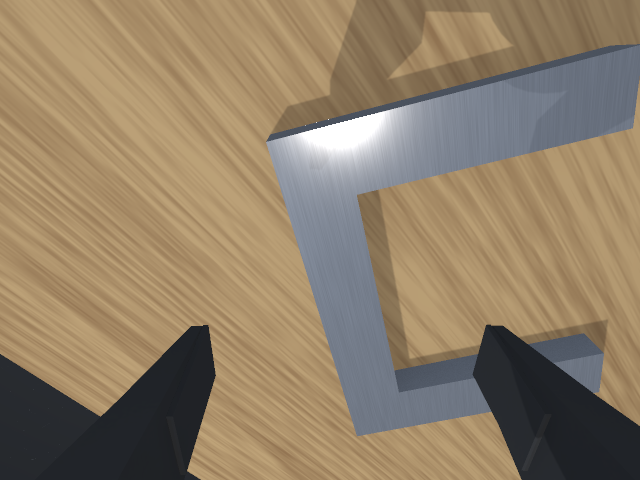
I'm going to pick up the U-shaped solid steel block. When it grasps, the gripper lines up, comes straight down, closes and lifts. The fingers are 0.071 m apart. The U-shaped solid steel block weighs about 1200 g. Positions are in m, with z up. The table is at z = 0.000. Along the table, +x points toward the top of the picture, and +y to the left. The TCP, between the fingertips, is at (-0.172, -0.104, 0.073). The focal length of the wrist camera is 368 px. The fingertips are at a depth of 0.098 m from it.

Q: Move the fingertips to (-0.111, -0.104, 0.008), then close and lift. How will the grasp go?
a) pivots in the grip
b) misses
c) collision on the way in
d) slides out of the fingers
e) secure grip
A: c
